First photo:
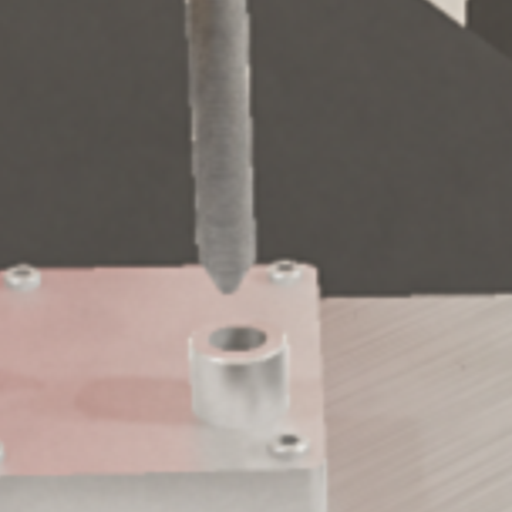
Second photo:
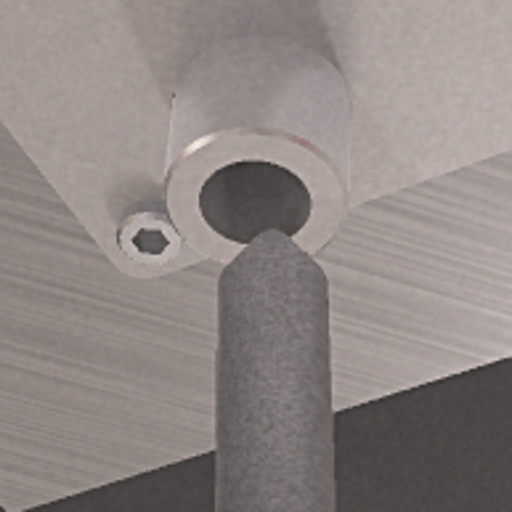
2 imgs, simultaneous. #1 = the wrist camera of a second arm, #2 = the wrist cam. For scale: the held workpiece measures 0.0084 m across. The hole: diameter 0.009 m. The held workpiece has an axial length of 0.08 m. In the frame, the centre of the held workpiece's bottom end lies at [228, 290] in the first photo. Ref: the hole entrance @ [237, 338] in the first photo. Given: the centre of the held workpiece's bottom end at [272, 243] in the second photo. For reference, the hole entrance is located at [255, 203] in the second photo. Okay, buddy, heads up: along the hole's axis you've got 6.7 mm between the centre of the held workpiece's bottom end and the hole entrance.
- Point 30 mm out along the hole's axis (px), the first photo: [228, 147]
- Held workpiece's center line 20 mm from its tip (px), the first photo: [222, 160]
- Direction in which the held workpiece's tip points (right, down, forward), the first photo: [-0.01, 0.83, 0.56]
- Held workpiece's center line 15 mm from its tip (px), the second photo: [274, 384]
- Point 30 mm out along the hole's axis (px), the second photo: [232, 493]
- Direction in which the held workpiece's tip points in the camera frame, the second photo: [0.00, -0.80, 0.60]
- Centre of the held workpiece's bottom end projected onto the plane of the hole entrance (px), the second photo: [276, 183]
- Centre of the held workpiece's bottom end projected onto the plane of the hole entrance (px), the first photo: [230, 331]
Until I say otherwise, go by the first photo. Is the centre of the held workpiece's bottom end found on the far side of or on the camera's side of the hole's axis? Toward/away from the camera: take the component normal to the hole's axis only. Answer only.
Far side
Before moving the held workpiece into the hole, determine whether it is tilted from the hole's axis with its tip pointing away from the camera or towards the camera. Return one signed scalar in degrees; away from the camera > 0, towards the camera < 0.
-3
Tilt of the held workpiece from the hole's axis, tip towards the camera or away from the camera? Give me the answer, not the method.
Towards
